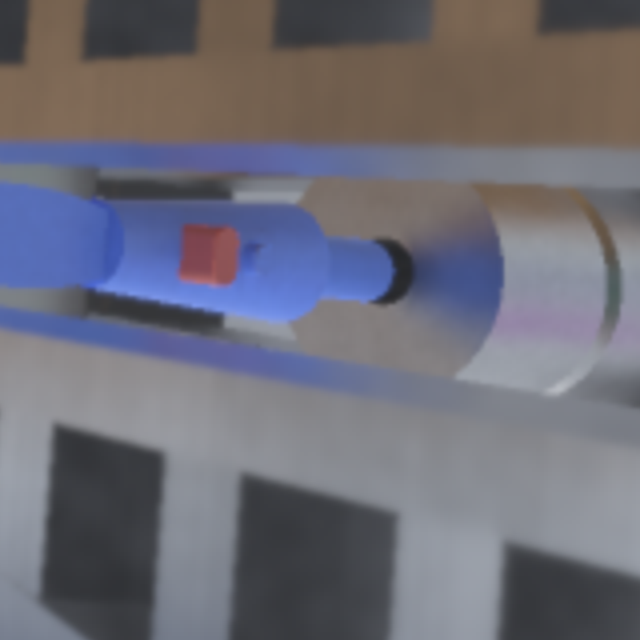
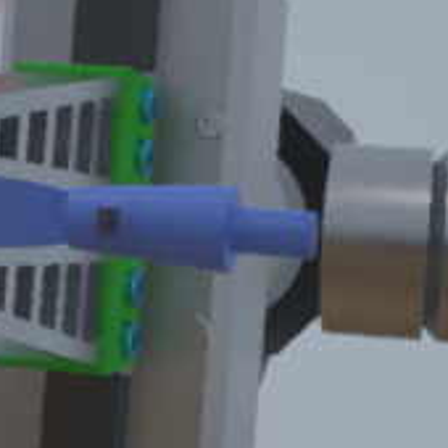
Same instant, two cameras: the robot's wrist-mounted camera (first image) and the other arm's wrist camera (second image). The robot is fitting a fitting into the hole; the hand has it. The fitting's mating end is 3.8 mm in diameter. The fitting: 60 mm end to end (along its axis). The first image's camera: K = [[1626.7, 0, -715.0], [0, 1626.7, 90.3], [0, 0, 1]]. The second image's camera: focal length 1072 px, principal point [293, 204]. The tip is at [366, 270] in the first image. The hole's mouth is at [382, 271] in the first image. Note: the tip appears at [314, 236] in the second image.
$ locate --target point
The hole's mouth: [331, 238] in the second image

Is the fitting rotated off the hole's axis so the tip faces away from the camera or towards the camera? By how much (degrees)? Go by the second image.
0 degrees
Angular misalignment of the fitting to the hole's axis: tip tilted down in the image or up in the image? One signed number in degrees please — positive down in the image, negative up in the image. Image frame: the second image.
0
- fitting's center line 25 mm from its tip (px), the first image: [20, 236]
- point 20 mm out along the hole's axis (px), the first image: [111, 242]
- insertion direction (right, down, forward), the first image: [0.96, 0.11, 0.24]
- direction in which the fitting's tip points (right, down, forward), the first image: [0.96, 0.11, 0.24]
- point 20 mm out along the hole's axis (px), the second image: [91, 221]
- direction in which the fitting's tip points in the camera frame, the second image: [0.99, 0.07, -0.12]
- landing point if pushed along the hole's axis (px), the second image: [331, 237]
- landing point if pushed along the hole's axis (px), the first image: [384, 272]
